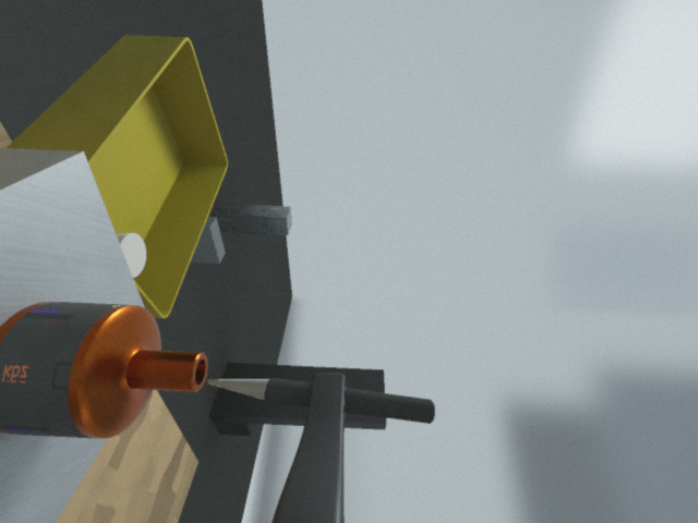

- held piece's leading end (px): (208, 381)
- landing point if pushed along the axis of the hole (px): (203, 381)
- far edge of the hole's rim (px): (205, 372)
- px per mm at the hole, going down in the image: 2.9
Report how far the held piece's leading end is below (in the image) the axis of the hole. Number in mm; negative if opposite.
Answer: 3.2
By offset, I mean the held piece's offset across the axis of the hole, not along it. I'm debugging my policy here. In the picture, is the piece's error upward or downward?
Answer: Downward
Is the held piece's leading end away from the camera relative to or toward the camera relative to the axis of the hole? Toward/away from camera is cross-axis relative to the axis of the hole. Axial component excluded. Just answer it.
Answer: away
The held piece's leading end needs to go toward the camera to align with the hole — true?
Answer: yes
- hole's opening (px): (200, 371)
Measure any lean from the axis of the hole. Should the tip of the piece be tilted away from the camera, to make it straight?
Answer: Yes
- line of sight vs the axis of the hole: 68°
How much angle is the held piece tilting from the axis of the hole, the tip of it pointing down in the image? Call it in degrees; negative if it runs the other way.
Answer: -5
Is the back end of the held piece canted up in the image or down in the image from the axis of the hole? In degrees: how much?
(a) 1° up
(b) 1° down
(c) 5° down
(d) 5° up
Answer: c
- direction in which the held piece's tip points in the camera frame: [-0.99, -0.14, -0.02]
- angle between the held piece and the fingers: 88°
